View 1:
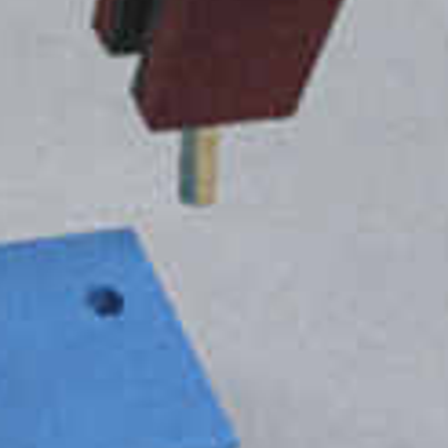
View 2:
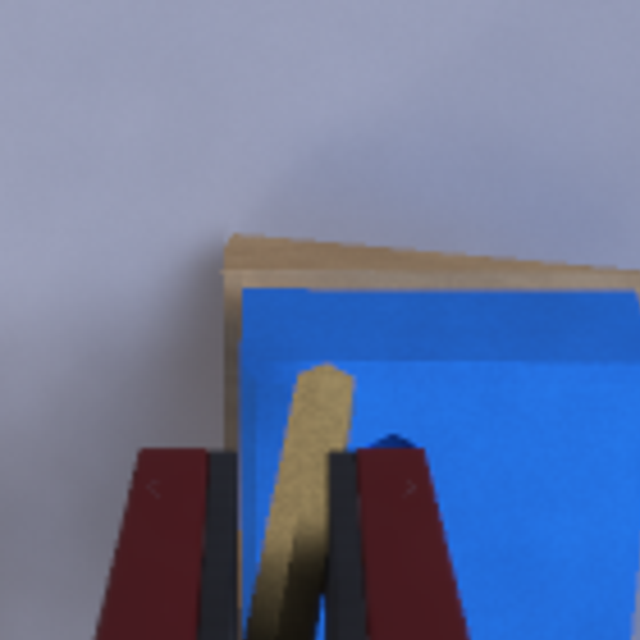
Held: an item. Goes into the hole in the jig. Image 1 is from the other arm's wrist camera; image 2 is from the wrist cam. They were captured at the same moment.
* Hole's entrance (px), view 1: [105, 300]
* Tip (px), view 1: [197, 197]
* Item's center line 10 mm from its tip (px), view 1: [199, 148]
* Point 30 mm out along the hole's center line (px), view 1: [142, 167]
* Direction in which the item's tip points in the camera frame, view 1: [0.11, 0.78, 0.62]
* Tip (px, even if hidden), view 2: [326, 387]
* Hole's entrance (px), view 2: [392, 461]
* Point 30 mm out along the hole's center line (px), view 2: [406, 613]
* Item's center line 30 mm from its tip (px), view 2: [289, 587]
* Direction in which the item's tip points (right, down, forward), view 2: [0.13, -0.62, 0.77]
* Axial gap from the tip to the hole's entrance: 0.0135 m
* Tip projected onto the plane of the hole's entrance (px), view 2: [324, 328]
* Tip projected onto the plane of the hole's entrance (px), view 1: [179, 253]
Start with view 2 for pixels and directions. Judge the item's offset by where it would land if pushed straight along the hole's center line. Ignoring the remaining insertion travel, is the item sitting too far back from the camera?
No.
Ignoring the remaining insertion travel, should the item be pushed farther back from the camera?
Yes.
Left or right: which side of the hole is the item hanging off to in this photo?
left
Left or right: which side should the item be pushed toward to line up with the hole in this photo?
right
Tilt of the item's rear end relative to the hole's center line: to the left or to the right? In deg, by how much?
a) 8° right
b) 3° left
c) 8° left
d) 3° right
c
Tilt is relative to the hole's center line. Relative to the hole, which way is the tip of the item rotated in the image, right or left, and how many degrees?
Right, 8 degrees
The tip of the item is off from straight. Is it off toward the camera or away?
toward
